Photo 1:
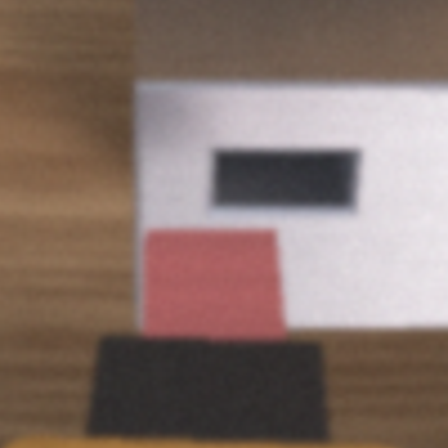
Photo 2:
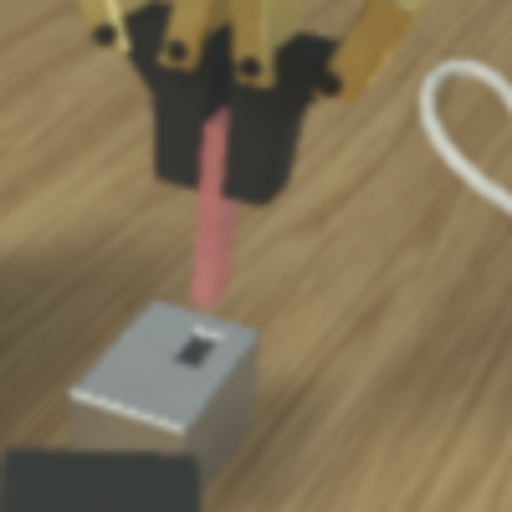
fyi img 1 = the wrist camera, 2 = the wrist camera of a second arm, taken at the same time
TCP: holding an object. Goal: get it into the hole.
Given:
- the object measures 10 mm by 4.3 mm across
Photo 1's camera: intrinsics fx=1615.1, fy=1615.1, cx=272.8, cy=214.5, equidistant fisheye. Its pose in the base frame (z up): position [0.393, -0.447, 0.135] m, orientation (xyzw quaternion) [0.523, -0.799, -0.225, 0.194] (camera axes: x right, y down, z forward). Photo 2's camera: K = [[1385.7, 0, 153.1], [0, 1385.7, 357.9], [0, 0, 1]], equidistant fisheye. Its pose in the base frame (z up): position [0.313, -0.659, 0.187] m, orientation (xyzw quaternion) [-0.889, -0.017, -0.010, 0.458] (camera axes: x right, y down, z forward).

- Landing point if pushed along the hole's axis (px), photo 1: [205, 184]
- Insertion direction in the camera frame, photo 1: [-0.08, -0.56, 0.82]
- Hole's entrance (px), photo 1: [283, 182]
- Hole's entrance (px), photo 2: [196, 347]
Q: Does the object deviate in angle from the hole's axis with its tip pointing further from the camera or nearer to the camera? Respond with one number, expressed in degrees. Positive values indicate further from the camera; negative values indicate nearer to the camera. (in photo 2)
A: -1
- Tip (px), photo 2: [211, 294]
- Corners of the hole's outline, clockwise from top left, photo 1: [214, 153], [356, 153], [351, 211], [213, 211]
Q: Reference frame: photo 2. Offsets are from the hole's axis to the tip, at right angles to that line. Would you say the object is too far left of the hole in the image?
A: No
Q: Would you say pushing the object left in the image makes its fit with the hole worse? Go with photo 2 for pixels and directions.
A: No
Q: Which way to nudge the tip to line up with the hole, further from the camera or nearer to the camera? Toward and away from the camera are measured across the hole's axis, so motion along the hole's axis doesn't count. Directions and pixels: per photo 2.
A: Nearer
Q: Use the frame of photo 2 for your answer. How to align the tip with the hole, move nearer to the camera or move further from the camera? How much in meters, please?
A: 0.0060 m nearer
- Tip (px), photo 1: [210, 251]
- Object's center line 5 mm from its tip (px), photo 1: [211, 289]
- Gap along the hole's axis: 0.0094 m
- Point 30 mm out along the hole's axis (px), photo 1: [320, 428]
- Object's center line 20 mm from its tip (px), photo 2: [218, 207]
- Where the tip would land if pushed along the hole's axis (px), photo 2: [208, 332]
